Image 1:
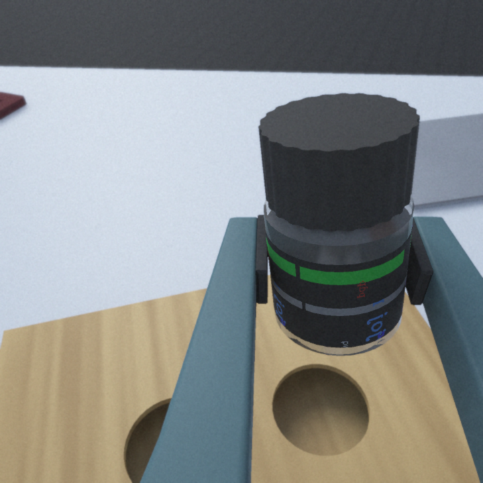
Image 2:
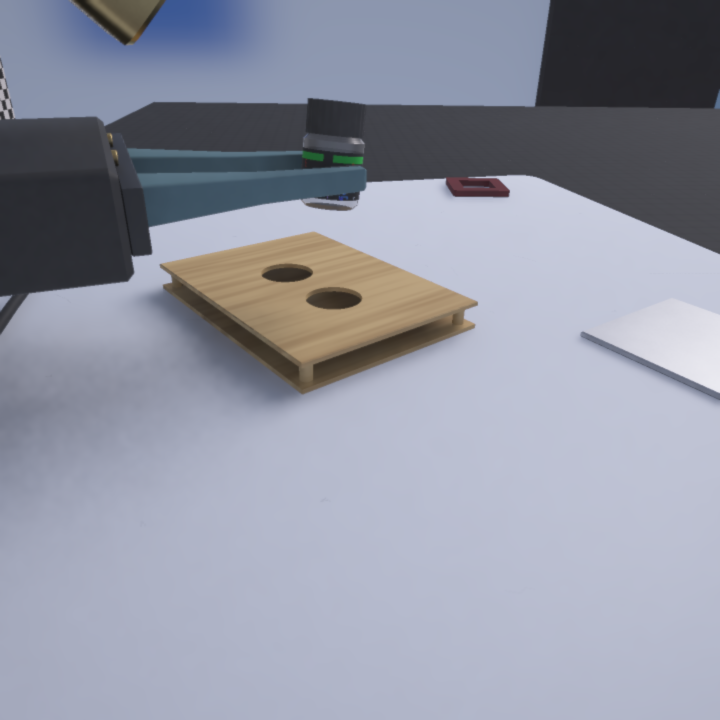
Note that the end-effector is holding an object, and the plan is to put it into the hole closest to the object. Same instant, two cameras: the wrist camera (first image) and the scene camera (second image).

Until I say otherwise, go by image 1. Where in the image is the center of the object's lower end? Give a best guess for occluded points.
(336, 314)
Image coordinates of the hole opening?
(320, 406)
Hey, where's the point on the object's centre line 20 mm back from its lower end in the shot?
(336, 228)
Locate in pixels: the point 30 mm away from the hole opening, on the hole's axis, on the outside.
(331, 336)
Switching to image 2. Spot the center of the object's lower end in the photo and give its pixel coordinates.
(328, 206)
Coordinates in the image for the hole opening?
(333, 297)
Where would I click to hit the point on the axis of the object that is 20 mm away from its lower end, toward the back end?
(333, 154)
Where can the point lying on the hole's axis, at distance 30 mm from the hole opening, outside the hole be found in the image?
(333, 230)
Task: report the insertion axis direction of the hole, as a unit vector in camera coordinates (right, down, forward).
[-0.02, 0.87, 0.49]
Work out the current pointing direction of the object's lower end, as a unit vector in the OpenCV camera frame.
[-0.10, 0.92, 0.37]
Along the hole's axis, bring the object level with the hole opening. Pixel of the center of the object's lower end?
(329, 298)
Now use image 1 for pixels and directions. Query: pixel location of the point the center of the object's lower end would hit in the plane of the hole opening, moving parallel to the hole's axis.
(320, 413)
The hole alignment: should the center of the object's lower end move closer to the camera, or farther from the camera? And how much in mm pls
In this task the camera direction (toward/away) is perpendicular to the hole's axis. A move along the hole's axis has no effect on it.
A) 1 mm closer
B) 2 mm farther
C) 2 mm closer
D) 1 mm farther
B
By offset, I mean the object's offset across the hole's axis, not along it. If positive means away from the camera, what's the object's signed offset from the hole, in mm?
-2 mm
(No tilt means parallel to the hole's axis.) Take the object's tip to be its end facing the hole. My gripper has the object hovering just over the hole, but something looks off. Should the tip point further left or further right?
Further left.
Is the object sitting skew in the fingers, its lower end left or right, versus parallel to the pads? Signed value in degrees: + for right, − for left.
4.9
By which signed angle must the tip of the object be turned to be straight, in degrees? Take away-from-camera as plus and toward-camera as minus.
+5.9°
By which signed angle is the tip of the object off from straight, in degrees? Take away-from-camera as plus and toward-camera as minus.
-5.9°
